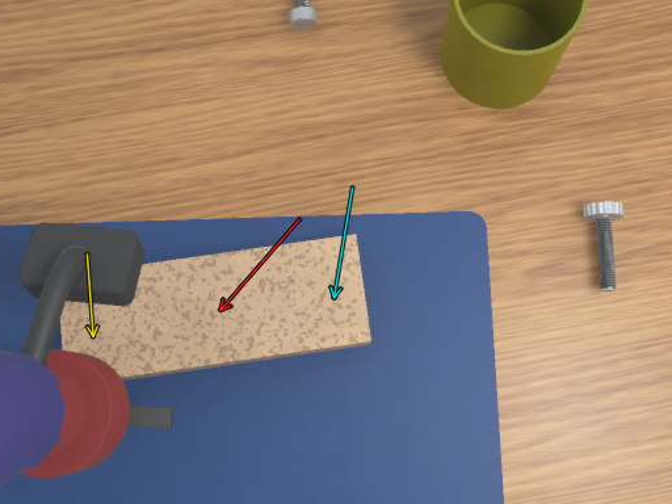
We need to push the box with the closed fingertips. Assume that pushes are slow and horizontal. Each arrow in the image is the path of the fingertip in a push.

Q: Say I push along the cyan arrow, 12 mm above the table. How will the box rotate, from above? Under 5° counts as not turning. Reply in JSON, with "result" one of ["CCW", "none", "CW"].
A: {"result": "CW"}
